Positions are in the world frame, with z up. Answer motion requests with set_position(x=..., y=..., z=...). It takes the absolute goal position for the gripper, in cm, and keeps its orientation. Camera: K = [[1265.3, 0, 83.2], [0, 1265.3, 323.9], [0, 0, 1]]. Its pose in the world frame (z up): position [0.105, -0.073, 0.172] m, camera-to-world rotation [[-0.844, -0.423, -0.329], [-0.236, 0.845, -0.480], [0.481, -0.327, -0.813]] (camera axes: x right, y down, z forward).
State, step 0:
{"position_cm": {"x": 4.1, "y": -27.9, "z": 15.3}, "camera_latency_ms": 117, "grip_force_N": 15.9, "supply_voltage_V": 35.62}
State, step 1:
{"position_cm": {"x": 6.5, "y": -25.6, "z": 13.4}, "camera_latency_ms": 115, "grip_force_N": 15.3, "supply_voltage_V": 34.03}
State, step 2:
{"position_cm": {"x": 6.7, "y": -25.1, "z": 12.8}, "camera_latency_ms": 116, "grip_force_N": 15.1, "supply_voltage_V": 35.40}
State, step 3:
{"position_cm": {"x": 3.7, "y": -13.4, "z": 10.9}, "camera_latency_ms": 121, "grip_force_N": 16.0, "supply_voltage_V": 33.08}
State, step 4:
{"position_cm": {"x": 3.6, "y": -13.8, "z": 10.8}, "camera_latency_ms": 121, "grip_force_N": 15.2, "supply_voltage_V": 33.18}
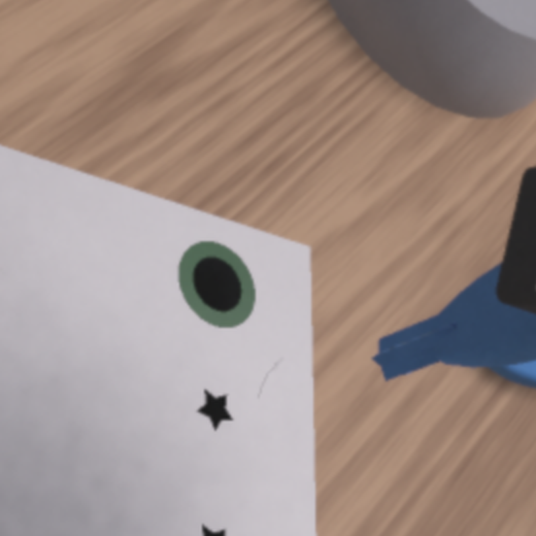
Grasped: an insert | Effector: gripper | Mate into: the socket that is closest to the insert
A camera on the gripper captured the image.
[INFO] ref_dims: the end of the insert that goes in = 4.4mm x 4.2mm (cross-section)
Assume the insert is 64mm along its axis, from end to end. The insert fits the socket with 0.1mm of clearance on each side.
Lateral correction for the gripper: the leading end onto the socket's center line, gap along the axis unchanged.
set_position(x=4.0, y=-13.8, z=10.8)
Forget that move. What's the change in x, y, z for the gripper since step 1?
{"x": -2.9, "y": 11.8, "z": -2.6}
